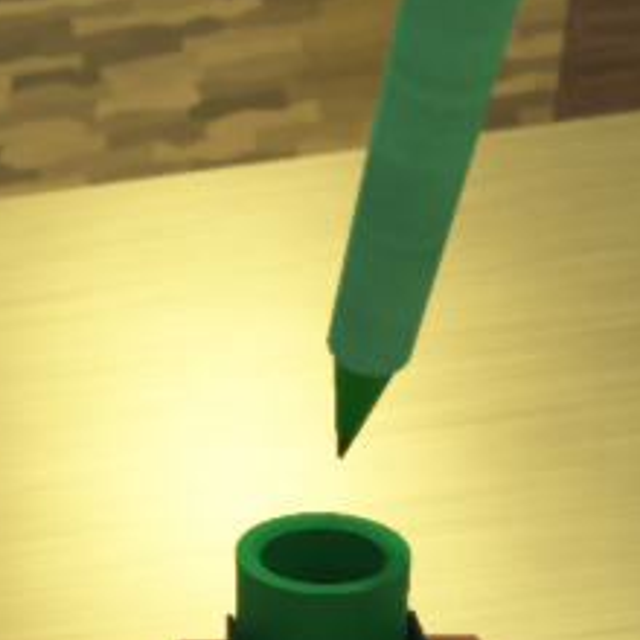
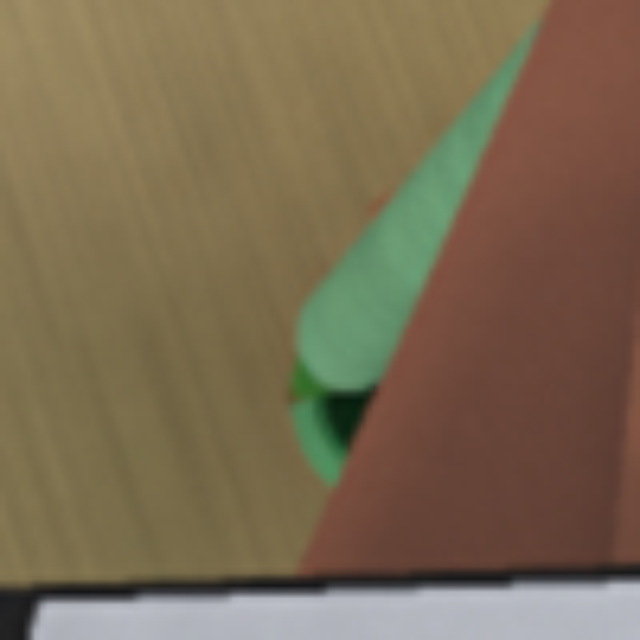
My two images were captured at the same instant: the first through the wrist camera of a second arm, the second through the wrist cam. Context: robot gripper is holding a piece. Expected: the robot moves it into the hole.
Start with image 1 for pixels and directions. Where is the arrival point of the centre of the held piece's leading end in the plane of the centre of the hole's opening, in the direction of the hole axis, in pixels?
(338, 518)
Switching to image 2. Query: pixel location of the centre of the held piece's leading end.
(291, 399)
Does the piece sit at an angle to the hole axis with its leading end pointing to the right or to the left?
left
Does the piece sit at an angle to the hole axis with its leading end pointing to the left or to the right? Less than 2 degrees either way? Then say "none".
left
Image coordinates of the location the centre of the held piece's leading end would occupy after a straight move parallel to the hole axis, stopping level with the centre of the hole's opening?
(306, 398)
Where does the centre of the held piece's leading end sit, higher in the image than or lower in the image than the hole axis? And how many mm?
1 mm lower
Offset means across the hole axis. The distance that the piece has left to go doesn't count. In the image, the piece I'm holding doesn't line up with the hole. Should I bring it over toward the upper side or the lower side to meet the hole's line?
upper
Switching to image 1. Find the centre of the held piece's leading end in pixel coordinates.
(340, 456)
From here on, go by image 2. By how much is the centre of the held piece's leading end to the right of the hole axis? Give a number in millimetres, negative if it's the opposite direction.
-7
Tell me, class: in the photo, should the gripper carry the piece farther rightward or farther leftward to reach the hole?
It should carry it farther rightward.
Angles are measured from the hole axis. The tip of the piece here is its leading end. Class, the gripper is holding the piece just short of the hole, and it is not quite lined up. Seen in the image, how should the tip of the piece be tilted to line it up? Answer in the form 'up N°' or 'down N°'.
up 16.2°
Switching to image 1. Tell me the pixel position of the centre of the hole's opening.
(322, 550)
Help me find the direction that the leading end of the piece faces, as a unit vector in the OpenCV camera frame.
[-0.09, 0.60, 0.80]
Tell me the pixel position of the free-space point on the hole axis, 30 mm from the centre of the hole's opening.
(332, 237)
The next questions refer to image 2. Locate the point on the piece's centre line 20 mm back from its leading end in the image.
(366, 313)
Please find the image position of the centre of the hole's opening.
(400, 384)
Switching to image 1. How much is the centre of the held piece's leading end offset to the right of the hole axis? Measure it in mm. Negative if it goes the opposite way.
+1
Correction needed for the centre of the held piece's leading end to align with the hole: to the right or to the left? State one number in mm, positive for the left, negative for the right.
+1
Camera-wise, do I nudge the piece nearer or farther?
nearer
